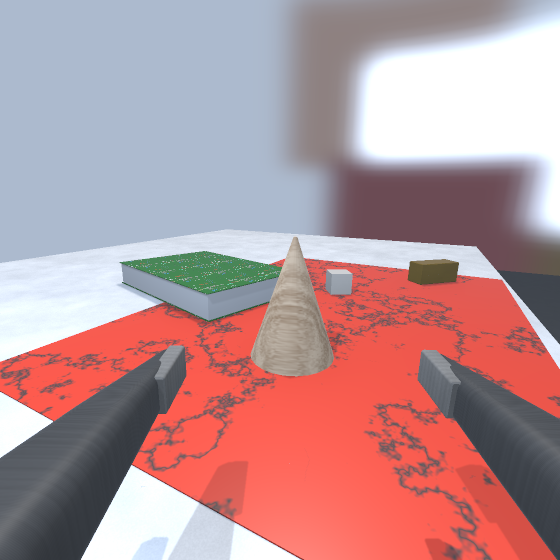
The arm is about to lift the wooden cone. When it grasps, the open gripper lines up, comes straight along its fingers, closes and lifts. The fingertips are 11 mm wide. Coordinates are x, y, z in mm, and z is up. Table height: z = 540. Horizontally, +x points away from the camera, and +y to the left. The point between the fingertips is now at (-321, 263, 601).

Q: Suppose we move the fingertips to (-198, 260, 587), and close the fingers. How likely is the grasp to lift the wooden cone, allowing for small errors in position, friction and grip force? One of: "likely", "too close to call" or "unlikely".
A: likely
